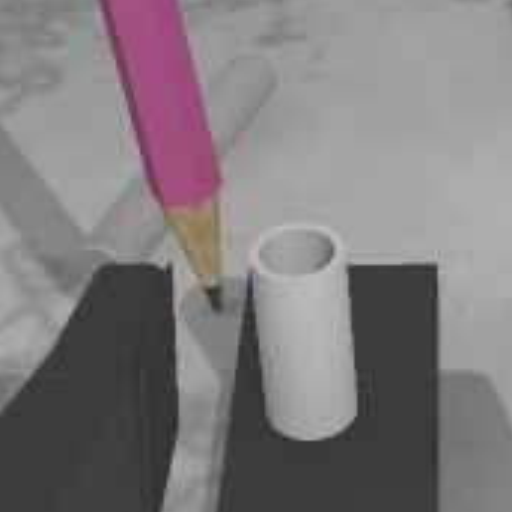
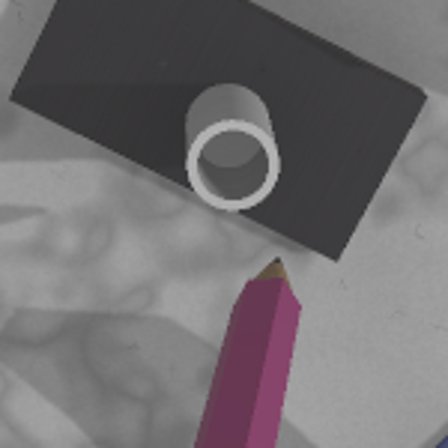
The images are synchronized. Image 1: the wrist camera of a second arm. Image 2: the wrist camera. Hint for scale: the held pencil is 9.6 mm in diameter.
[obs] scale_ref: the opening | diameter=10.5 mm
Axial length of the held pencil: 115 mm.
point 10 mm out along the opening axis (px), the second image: (235, 180)
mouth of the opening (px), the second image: (233, 165)
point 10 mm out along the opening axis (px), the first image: (291, 194)
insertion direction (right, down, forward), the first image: [0.05, 0.83, 0.56]
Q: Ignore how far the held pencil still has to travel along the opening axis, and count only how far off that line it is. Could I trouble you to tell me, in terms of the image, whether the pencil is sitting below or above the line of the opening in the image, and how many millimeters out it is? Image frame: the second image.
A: Below, 14 mm
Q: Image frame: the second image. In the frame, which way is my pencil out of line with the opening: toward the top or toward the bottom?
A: bottom
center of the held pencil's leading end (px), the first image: (218, 311)
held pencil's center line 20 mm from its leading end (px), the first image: (186, 185)
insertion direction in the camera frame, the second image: [0.00, -0.27, 0.96]
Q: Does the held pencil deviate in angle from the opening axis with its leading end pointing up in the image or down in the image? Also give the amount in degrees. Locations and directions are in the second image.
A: 4 degrees up
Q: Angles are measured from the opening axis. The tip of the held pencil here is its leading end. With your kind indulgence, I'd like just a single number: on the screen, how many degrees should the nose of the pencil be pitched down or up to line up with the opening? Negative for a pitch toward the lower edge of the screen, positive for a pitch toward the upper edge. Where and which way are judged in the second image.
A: -4°
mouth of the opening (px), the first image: (297, 252)
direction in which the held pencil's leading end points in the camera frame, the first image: [0.17, 0.86, 0.48]
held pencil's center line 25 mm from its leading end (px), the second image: (263, 321)
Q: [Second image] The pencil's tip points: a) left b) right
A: b
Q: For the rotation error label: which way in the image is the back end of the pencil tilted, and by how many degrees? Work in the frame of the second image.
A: Left, 7°
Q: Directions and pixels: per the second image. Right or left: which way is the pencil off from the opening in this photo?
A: It's off to the right.
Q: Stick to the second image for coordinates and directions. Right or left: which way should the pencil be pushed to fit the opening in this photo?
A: It should be pushed to the left.
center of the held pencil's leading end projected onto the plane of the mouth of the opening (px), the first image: (218, 312)
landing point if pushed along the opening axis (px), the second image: (277, 259)
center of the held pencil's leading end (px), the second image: (277, 260)
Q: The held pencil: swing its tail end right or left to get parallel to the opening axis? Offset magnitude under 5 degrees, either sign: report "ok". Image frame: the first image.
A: right
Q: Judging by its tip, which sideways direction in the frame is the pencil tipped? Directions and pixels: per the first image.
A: Right
